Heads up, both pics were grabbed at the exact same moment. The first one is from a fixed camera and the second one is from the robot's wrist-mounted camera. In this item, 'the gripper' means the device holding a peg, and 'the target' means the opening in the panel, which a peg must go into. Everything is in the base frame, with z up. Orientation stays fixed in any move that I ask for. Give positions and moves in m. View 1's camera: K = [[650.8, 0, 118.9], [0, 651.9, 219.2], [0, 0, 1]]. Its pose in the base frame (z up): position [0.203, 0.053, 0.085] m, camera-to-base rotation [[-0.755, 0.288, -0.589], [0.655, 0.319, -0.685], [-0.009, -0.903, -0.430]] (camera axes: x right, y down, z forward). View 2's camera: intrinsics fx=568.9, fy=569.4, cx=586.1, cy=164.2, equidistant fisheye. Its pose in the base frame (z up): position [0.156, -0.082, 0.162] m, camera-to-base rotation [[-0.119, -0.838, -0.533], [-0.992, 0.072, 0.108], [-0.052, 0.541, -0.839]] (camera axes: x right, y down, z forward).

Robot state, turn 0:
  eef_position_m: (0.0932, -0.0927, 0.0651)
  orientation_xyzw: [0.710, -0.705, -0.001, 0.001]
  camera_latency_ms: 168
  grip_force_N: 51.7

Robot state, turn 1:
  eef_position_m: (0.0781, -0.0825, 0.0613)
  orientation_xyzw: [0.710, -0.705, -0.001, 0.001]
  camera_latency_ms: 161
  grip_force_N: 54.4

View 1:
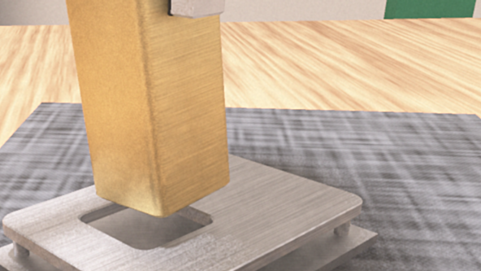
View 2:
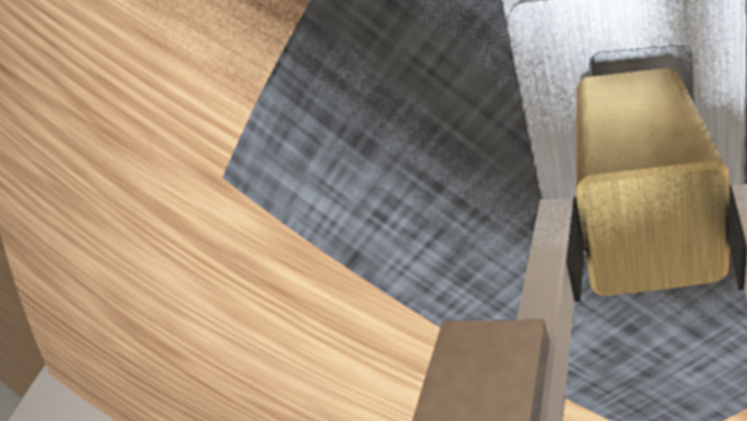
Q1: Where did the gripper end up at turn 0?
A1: (0.0932, -0.0927, 0.0651)
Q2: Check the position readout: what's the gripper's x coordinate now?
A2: 0.0781
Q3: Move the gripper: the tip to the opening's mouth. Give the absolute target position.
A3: (0.0808, -0.0870, 0.0513)
